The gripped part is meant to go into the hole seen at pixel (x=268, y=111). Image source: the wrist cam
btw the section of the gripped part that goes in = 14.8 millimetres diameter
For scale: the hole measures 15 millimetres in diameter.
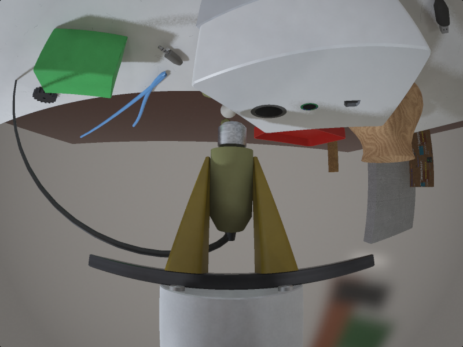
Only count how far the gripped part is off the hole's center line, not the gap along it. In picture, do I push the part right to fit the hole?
Yes
